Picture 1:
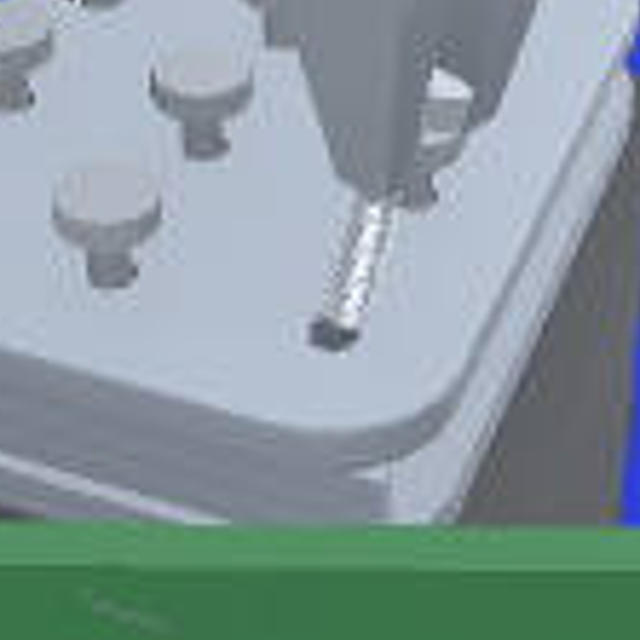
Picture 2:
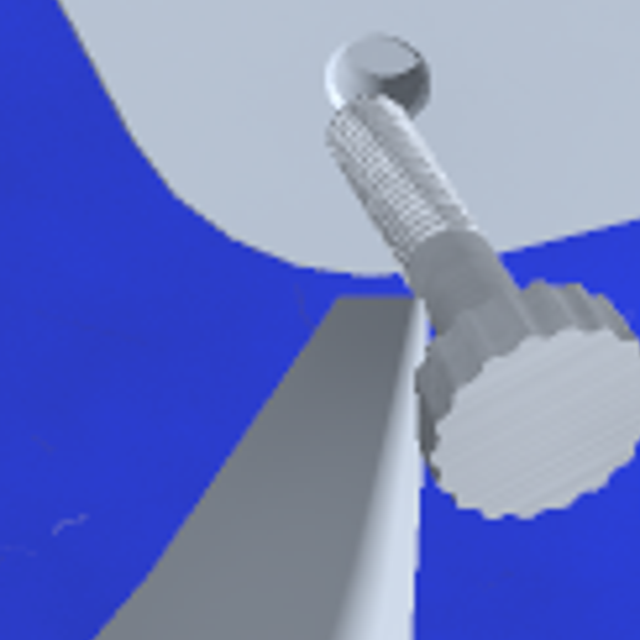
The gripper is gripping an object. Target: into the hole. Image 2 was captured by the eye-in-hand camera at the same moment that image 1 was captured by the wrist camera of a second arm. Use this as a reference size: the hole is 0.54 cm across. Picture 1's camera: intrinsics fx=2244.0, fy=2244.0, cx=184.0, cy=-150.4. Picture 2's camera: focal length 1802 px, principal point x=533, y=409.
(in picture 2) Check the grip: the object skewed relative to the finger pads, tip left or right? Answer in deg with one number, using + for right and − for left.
-23
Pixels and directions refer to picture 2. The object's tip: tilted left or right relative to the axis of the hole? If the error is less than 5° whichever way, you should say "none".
left
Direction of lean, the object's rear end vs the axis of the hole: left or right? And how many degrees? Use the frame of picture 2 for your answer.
right, 23°
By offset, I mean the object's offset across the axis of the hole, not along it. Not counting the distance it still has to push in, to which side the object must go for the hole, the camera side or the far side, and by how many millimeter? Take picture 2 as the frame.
To the camera side, 1.7 mm.
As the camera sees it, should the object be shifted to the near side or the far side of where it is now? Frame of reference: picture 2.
the near side
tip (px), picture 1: x=341, y=320
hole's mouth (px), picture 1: x=331, y=331
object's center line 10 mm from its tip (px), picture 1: x=368, y=232
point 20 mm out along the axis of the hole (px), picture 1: x=334, y=175
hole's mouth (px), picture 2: x=378, y=82
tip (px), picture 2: x=366, y=130
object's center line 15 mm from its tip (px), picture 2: x=456, y=277
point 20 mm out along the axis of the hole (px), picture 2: x=348, y=284
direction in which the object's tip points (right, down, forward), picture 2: [-0.38, -0.63, 0.68]
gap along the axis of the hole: 2.7 mm
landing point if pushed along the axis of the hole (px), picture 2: x=370, y=106
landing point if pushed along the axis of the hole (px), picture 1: x=341, y=340
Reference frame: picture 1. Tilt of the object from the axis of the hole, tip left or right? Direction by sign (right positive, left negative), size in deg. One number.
-15
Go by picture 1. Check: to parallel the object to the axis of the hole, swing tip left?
no
